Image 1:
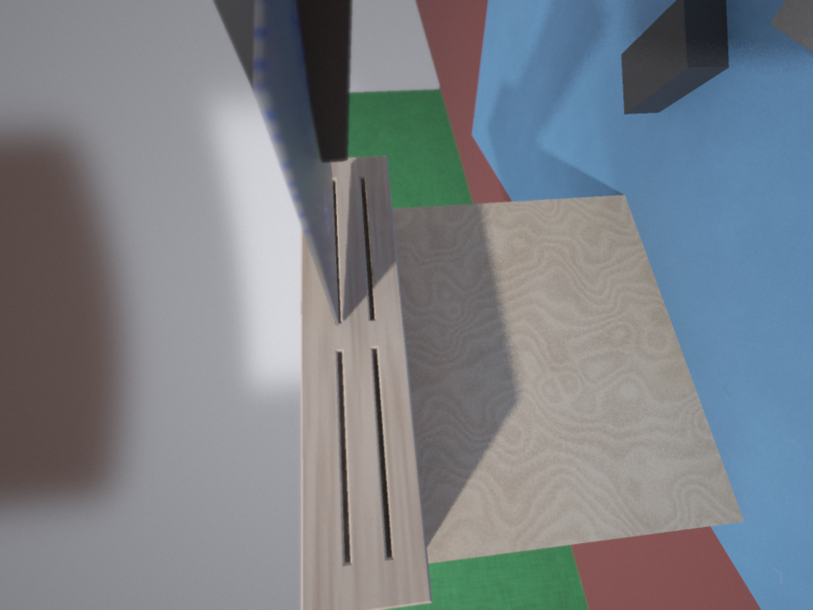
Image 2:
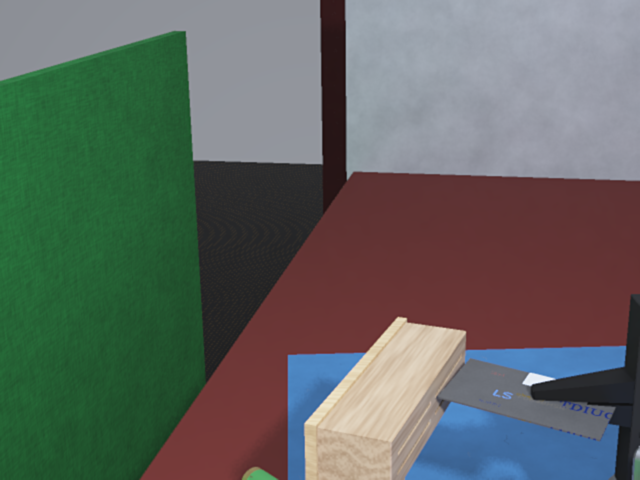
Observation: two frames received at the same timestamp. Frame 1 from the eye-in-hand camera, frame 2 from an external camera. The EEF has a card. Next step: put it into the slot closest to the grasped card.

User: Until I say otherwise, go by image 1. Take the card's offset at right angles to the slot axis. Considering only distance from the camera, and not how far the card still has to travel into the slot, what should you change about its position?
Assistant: Move it farther from the camera
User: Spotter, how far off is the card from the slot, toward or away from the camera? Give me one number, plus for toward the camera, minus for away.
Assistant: +1.9 mm
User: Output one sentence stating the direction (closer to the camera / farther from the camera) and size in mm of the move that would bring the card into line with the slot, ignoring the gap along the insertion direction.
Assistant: Move it 1.9 mm farther from the camera.
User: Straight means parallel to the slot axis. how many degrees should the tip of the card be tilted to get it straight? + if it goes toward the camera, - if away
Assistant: +5°
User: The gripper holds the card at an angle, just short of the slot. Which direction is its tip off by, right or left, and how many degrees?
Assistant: Left, 2 degrees
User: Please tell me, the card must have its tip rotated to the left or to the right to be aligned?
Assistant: To the right.
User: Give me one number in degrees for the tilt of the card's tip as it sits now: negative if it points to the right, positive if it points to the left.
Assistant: +2°
